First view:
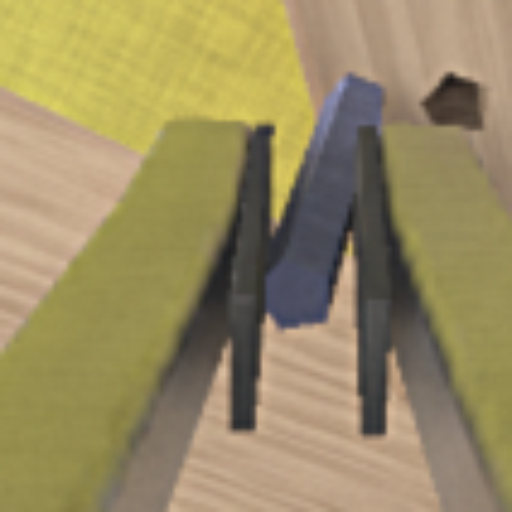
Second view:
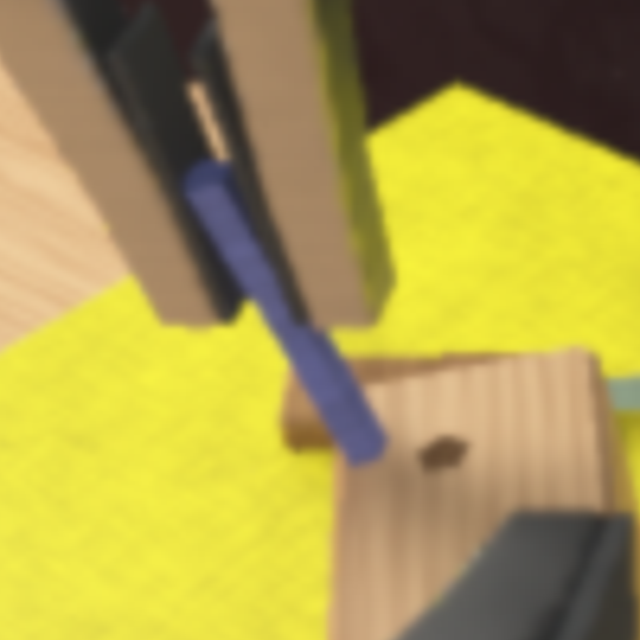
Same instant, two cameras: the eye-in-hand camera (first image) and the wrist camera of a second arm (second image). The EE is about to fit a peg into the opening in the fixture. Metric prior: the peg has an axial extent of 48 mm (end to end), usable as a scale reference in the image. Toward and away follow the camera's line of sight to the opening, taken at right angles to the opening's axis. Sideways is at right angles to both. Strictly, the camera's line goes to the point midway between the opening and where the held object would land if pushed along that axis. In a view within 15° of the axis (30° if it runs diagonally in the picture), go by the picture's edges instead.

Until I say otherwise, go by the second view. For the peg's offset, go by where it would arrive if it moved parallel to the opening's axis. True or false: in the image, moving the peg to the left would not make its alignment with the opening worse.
False
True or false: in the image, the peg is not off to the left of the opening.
False
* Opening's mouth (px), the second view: x=443, y=453
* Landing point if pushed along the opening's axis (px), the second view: x=367, y=452
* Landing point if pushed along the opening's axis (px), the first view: x=357, y=100
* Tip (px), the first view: x=356, y=102
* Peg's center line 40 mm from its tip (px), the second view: x=236, y=228
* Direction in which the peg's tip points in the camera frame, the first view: [0.16, -0.43, 0.89]
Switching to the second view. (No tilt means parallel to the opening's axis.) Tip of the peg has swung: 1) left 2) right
2
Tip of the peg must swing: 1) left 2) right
1
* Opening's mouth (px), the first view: x=456, y=106
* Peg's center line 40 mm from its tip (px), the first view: x=307, y=254
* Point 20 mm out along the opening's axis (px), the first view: x=466, y=168
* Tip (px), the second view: x=366, y=449
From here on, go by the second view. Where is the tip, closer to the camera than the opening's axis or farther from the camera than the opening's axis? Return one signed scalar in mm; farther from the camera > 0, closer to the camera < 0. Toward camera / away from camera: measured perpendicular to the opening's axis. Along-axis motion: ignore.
6.1
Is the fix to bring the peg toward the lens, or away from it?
Toward the lens, 6.1 mm.
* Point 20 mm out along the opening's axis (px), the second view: x=402, y=344
